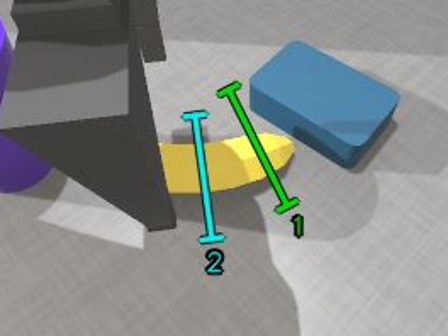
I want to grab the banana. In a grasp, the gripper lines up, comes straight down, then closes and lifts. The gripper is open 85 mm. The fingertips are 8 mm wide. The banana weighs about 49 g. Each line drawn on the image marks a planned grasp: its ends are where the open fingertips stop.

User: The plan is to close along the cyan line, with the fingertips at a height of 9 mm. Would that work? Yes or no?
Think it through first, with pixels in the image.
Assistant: Open fingertips: (194, 115) and (211, 238)
Way in: clear.
The fingers overlap it by 17 mm from their tips.
Width at the pads: 31 mm
Once gripped, the pads press on it about 5° from head-on.
Weight: about 49 g
Center of mass: (202, 163), 4 mm horizontally from the middle of where it's gripped
The pads can hold that.
Answer: Yes
